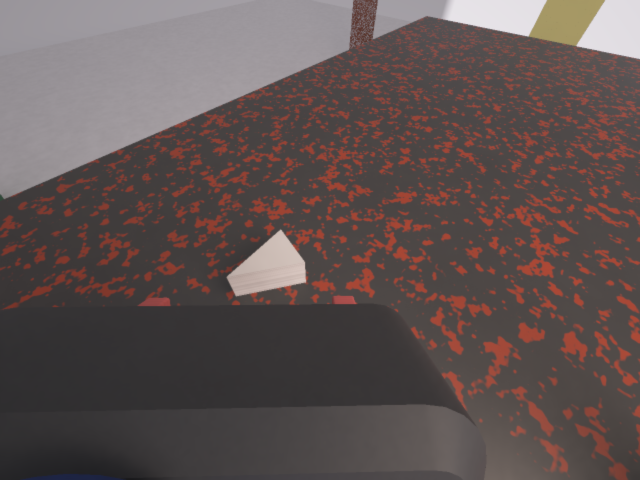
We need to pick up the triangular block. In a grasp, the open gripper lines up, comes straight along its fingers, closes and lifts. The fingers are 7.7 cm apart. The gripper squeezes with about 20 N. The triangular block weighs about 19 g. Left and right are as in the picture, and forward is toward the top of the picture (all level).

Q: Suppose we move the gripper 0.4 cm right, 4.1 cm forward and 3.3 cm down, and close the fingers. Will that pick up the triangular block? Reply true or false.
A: true

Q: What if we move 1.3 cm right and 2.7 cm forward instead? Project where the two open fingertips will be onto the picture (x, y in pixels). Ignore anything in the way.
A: (212, 258) and (354, 257)

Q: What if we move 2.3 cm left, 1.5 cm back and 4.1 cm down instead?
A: (149, 362) and (287, 360)

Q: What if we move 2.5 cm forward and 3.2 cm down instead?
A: (205, 289) and (328, 288)

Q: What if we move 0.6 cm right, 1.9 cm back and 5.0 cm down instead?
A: (205, 373) and (338, 370)

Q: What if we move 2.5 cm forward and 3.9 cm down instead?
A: (208, 295) and (327, 294)

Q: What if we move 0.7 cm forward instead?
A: (175, 292) and (331, 290)

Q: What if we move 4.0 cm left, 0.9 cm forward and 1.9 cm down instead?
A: (118, 304) and (258, 303)
